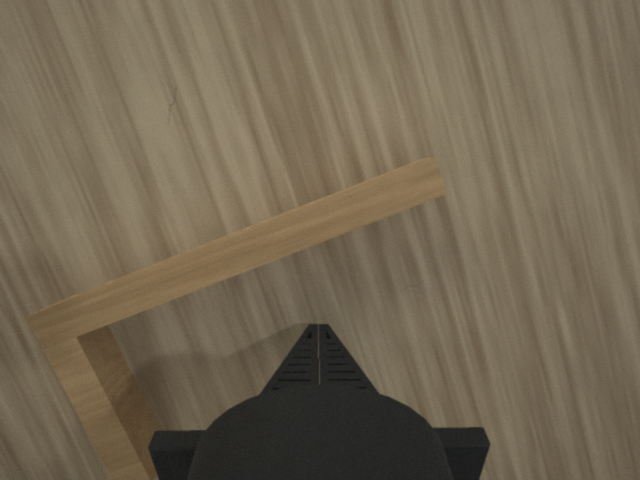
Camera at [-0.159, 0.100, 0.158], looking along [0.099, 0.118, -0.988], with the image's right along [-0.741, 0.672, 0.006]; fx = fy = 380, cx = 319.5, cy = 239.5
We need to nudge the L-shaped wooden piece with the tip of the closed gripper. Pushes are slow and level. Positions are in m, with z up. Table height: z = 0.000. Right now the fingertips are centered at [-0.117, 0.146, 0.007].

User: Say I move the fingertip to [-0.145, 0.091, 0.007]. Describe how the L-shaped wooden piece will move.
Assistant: It slides, and turns counterclockwise by about 15° (seen from above).
